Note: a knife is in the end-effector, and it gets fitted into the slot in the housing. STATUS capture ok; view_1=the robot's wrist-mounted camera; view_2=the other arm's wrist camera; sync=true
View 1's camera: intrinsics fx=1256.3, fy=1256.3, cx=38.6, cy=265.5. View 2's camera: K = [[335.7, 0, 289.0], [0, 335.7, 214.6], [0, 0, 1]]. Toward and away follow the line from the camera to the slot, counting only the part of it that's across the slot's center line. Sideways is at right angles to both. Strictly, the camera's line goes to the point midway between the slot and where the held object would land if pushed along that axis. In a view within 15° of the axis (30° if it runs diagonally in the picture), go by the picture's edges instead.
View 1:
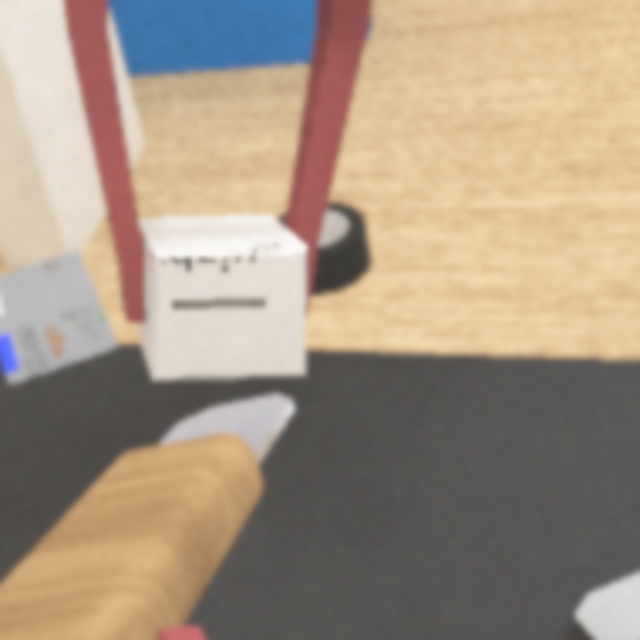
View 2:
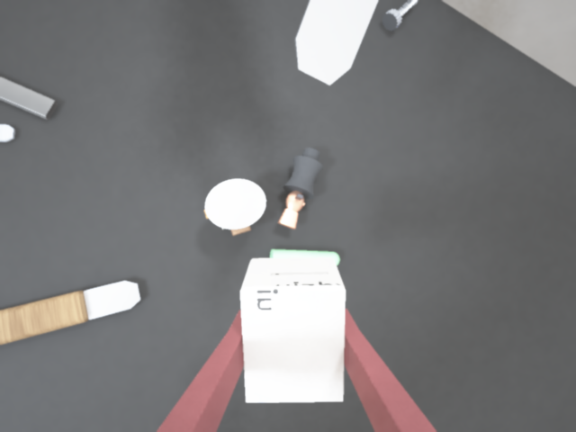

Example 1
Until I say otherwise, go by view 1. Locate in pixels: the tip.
(245, 402)
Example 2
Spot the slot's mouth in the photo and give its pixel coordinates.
(219, 303)
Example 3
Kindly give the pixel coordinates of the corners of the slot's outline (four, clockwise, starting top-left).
(172, 300), (266, 297), (266, 307), (172, 310)
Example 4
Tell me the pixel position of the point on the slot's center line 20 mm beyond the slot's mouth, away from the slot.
(232, 325)
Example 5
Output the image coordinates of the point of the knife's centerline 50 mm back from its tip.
(166, 505)
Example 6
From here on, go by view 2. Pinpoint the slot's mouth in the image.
(299, 273)
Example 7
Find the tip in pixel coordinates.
(314, 77)
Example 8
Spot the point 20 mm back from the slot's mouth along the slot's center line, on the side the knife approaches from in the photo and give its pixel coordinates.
(298, 223)
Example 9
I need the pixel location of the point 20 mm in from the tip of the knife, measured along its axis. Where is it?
(337, 18)
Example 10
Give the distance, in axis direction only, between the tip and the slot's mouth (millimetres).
71.5 mm
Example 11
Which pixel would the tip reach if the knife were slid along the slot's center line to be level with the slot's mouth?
(314, 272)
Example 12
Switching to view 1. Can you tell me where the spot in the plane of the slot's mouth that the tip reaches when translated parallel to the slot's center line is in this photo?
(194, 308)
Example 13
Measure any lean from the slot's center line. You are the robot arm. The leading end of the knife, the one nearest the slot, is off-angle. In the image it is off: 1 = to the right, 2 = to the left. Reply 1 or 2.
1
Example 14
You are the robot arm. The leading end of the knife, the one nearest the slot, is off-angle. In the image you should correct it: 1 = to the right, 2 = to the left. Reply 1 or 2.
2
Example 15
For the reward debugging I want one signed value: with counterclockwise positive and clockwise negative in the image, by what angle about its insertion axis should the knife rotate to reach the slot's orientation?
-18°
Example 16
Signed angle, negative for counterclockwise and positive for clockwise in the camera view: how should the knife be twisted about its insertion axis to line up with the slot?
18°
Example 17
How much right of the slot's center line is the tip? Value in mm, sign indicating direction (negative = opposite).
-5.7
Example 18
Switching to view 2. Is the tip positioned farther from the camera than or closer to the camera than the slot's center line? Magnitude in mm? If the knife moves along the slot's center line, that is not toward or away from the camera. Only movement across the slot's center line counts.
Farther, 1.3 mm
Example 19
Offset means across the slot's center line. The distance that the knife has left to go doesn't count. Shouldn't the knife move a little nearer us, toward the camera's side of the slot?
Yes
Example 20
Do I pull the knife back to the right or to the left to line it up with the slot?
left
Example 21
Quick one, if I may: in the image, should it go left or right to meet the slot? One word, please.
left
